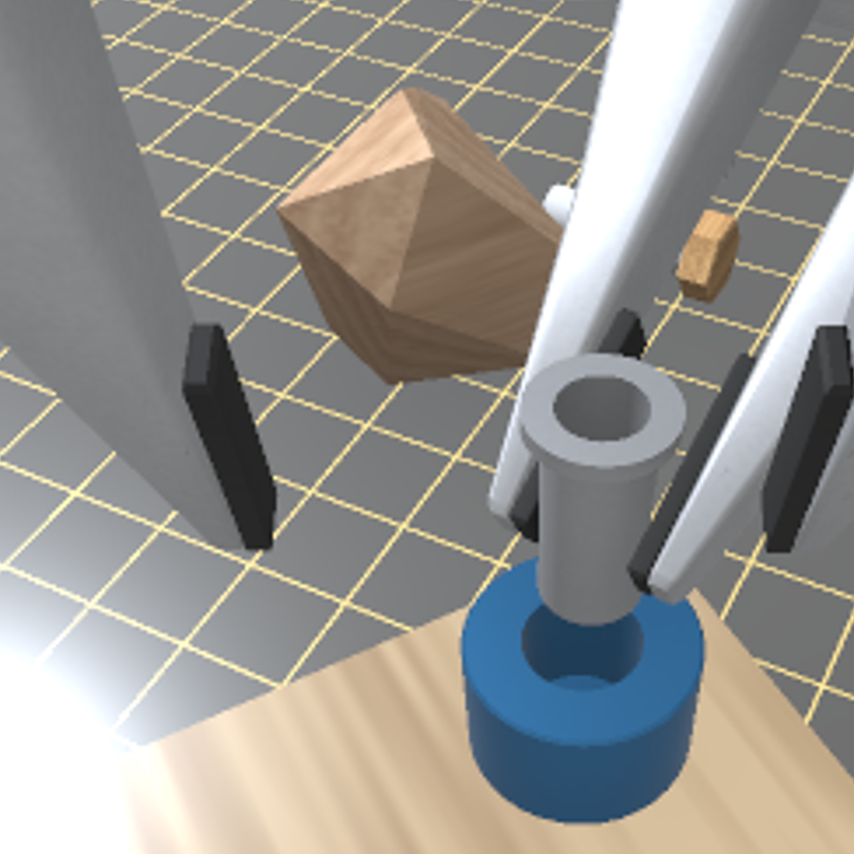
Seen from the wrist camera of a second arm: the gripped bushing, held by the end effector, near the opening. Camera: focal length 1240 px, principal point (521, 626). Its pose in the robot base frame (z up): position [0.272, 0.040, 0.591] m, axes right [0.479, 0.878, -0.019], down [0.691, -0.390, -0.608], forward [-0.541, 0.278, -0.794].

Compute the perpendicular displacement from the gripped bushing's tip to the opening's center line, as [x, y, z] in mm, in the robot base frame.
[1.4, -1.6, 0.0]
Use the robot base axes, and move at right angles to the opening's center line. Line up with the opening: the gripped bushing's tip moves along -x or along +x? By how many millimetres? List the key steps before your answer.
Move right ≈ -0.6 mm, along [0.53, 0.85, 0.00]
Move to the far side ≈ -2.0 mm, along [-0.85, 0.53, 0.00]
x: -0.6 × 0.53 + -2.0 × -0.85 = 1.4 mm
=> 1.4 mm +x
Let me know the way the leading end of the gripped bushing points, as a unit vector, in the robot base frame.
[0.00, -0.02, -1.00]
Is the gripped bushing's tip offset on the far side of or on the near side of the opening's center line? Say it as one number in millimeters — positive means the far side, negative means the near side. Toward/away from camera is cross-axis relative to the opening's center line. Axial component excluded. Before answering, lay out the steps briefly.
Leading end at (590, 583), opening at (582, 640)
Gap along the axis ≈ 7.2 mm
Pushed straight in, it lands at (588, 625)
Its miss has a component of 14.7 px to the far side
Scale that way ≈ 7.39 px/mm
Offset = 14.7 / 7.39 = 2.0 mm
=> 2.0
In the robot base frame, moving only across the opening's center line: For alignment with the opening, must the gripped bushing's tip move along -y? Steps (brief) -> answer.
Move right ≈ -0.6 mm, along [0.53, 0.85, 0.00]
Move to the far side ≈ -2.0 mm, along [-0.85, 0.53, 0.00]
y: -0.6 × 0.85 + -2.0 × 0.53 = -1.6 mm
=> Yes
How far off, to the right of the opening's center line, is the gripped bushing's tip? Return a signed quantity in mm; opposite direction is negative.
0.6
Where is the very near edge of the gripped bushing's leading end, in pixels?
(589, 624)
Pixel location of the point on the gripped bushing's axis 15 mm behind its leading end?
(597, 480)
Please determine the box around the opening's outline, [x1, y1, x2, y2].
[521, 592, 643, 690]
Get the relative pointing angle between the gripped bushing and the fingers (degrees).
63
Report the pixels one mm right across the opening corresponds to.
9.3
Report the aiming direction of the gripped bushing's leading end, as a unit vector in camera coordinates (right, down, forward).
[0.00, 0.62, 0.79]
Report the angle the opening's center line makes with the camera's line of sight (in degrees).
37
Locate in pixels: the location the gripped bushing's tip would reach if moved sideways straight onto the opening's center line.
(583, 598)
